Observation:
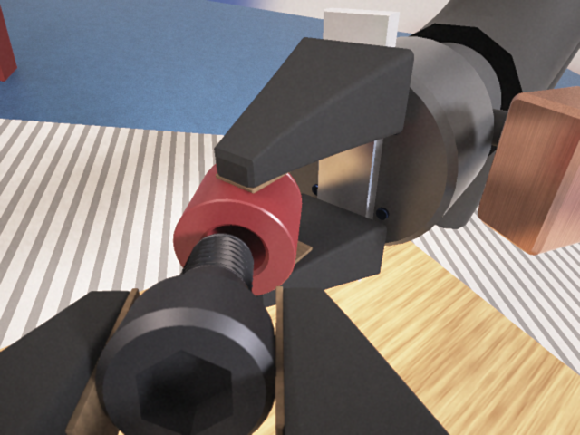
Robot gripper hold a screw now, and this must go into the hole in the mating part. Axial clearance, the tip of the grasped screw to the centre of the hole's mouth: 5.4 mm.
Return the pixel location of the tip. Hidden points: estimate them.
(222, 262)
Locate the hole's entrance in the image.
(233, 253)
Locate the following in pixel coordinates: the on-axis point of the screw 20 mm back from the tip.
(210, 303)
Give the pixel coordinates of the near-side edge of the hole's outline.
(242, 229)
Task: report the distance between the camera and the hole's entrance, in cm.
10.1 cm
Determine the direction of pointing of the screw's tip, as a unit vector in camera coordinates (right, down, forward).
[-0.06, -0.29, 0.95]
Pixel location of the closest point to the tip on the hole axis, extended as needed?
(229, 267)
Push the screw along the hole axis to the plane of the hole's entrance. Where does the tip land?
(226, 248)
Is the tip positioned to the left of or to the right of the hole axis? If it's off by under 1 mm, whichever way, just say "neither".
left
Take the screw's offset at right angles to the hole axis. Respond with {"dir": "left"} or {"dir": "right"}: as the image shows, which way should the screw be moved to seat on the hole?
{"dir": "right"}
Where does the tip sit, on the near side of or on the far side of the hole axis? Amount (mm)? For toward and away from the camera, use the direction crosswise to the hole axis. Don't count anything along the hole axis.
near side, 0.9 mm
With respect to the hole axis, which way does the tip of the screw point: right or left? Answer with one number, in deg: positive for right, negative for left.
-2
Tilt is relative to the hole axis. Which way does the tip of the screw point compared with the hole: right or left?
Left
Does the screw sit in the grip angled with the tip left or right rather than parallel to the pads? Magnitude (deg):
left, 2°
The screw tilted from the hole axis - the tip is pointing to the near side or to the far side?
far side
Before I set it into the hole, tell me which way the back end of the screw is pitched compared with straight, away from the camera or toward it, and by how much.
Toward the camera by 19°
